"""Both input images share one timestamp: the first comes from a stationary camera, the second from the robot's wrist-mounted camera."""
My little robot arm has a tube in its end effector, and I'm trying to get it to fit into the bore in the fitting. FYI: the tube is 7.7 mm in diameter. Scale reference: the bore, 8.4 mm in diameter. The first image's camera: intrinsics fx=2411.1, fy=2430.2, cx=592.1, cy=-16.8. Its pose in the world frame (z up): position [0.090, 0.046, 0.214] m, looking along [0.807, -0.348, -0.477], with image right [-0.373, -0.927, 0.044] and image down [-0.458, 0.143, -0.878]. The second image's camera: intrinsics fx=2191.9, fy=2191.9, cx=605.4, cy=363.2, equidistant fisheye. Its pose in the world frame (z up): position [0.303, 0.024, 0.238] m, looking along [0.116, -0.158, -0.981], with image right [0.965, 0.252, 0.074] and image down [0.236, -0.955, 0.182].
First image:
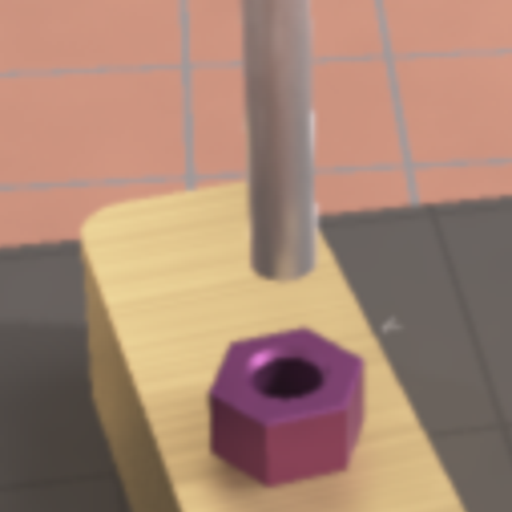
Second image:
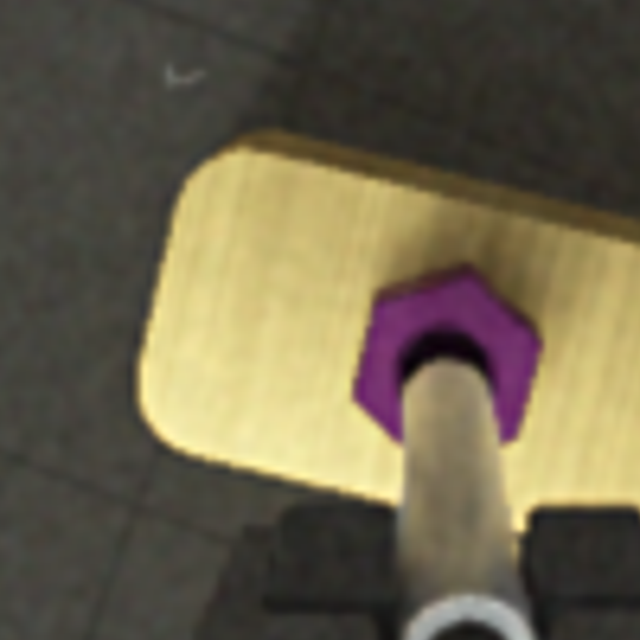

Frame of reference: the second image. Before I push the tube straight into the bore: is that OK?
Yes. It's lined up and straight, so push it straight in.
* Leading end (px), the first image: (283, 262)
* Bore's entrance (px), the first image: (287, 372)
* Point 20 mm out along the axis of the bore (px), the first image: (284, 231)
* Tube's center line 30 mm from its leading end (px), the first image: (276, 33)
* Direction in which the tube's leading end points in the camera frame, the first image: [-0.04, 0.88, 0.47]
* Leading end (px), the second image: (447, 405)
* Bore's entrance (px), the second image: (446, 373)
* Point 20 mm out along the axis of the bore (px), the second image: (447, 417)
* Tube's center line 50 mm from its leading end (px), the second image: (459, 558)
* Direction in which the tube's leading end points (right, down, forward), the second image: [-0.09, -0.18, 0.98]
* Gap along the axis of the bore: 15.8 mm
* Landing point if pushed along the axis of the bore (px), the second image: (446, 371)
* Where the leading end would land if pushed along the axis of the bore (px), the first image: (285, 373)
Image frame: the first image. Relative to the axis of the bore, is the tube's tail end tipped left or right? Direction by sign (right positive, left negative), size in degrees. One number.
0
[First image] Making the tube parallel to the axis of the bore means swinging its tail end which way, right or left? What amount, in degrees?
0°
